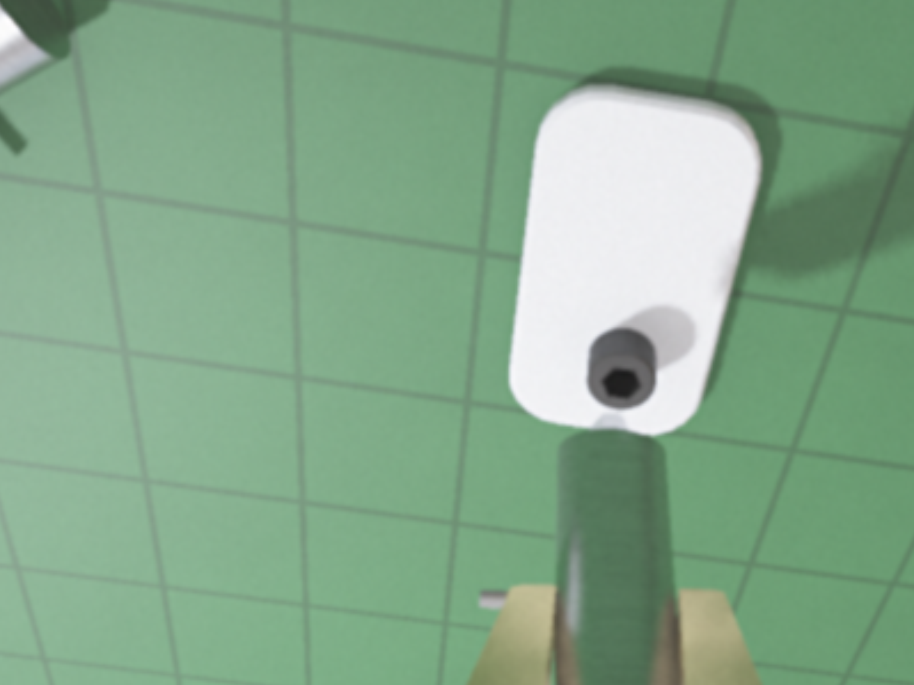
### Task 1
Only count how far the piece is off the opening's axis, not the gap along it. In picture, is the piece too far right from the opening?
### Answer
No

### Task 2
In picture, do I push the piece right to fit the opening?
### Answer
Yes

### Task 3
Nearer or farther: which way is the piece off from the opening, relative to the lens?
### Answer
Nearer

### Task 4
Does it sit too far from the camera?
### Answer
No.

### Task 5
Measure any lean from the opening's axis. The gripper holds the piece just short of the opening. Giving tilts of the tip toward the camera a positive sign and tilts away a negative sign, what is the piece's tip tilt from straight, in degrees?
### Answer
+10°

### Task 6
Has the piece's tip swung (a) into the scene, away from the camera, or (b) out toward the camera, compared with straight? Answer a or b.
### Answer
b

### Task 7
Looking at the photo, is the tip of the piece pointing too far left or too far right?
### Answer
It's pointing too far left.
